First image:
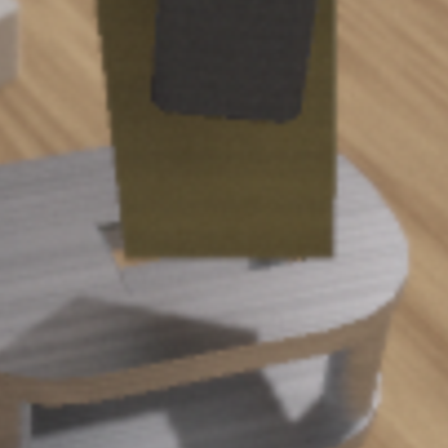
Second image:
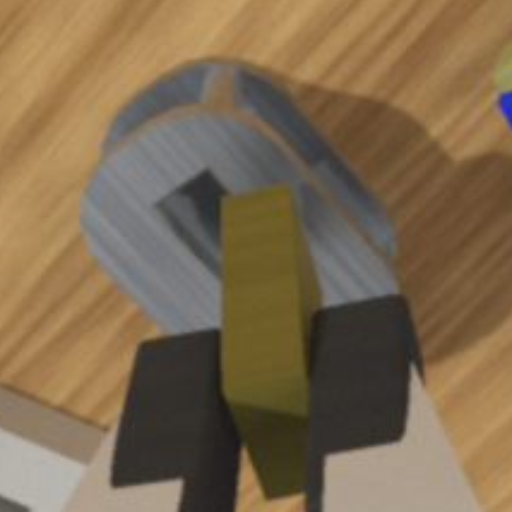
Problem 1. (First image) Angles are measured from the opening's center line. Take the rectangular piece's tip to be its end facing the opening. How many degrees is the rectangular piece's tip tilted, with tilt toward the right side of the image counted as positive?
7°
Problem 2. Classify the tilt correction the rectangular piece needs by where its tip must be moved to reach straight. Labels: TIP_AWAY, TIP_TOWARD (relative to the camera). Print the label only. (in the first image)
TIP_TOWARD
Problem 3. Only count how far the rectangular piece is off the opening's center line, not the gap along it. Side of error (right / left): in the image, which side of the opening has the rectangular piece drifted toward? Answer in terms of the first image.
Right
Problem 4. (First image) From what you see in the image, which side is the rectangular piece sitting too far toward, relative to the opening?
The right
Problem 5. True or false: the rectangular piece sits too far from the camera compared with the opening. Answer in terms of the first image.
False
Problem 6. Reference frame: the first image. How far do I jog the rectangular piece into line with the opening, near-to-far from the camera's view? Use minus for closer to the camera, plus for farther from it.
+7 mm
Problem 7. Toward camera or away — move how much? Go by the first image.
7 mm away from the camera.
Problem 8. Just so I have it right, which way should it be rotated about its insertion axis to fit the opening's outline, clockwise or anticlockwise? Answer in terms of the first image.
Anticlockwise
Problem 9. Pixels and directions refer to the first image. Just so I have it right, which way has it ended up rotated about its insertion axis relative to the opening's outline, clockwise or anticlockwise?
Clockwise
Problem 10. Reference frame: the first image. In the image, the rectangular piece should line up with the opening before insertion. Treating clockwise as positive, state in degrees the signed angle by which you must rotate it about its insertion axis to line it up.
-25°
